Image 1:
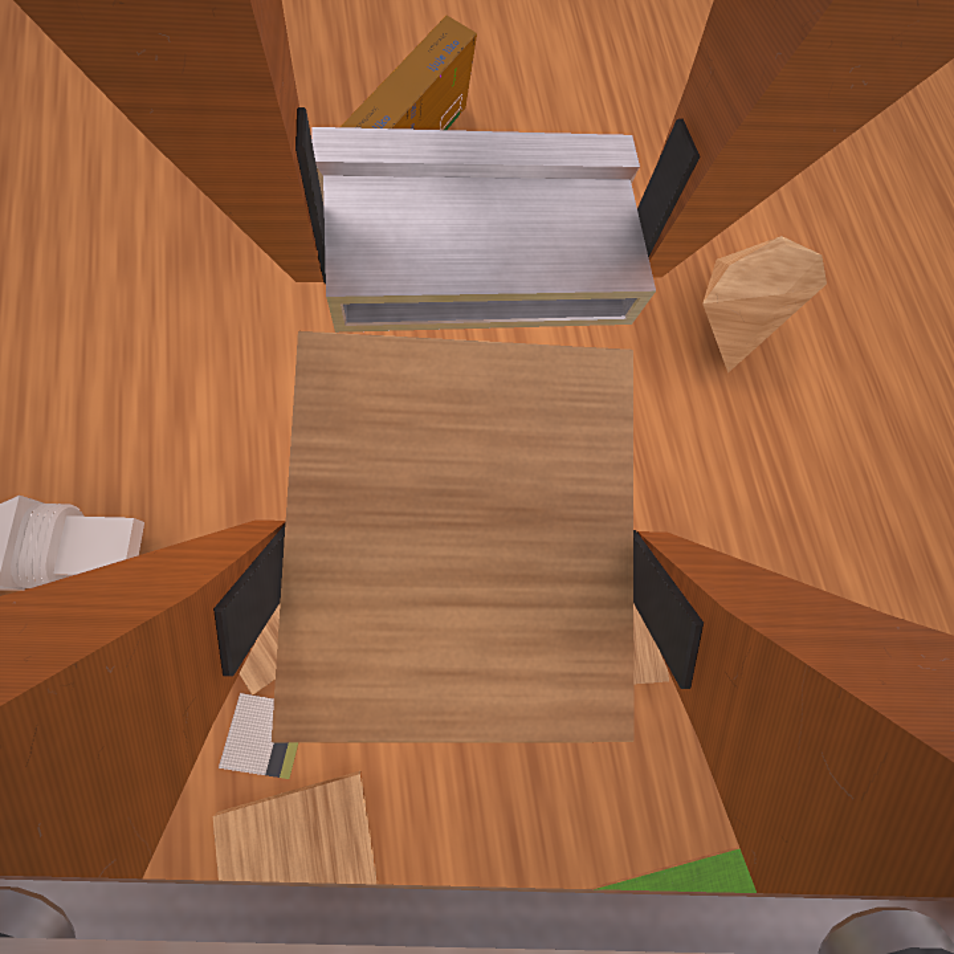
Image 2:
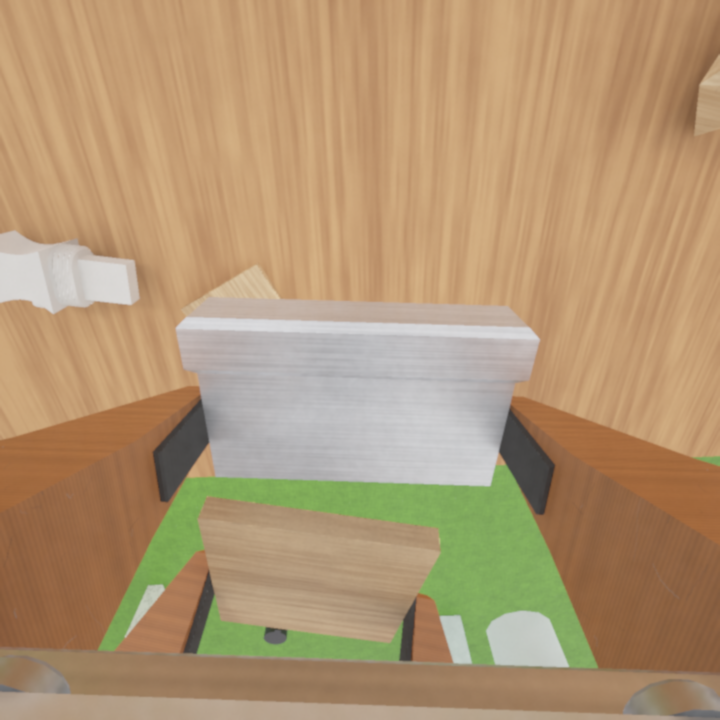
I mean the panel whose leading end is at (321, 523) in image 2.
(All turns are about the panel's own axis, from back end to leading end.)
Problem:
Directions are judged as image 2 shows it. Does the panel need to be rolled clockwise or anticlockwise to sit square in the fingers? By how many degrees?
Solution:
4° clockwise
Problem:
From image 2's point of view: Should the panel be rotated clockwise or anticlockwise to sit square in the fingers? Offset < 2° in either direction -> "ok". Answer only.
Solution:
clockwise
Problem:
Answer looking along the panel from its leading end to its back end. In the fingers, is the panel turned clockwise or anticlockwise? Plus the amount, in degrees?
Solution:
4° anticlockwise
